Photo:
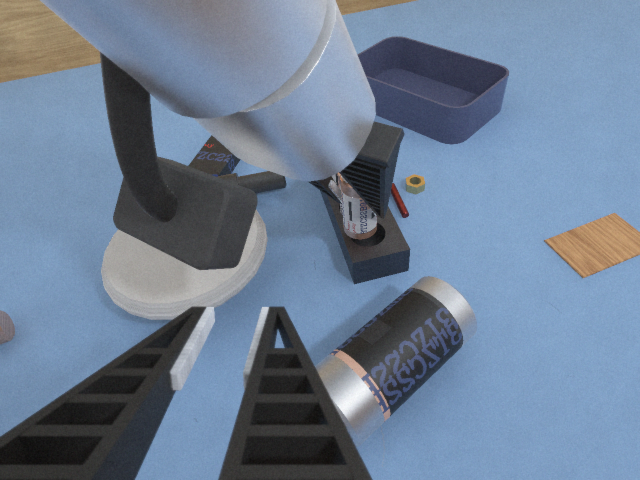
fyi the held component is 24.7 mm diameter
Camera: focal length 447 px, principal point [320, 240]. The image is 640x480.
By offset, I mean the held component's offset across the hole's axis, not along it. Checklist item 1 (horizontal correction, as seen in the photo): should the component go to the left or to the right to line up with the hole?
Right
